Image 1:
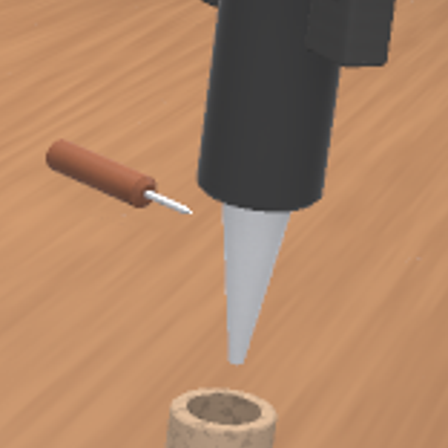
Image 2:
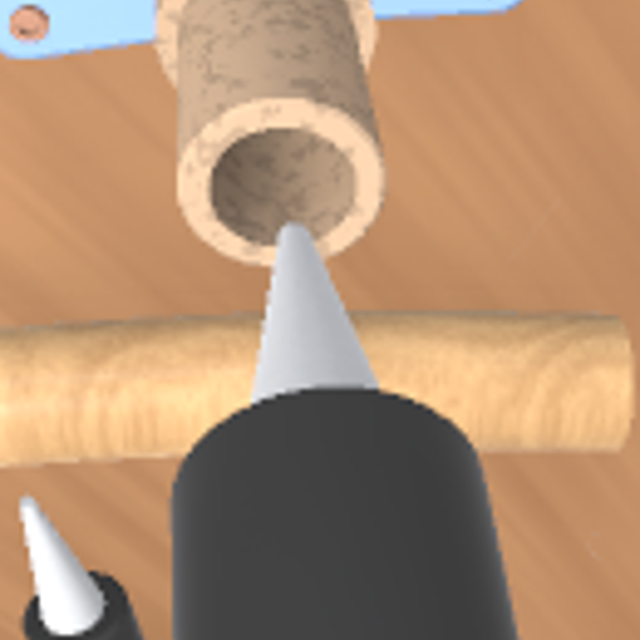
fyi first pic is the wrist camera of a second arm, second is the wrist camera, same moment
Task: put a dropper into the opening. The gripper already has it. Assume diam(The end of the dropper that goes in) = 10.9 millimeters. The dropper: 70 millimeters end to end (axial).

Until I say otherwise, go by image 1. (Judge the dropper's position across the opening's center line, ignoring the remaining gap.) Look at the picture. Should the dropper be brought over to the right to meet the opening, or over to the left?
left
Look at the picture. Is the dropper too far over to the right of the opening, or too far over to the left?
right
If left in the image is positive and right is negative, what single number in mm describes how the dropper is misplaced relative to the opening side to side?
-0.8 mm
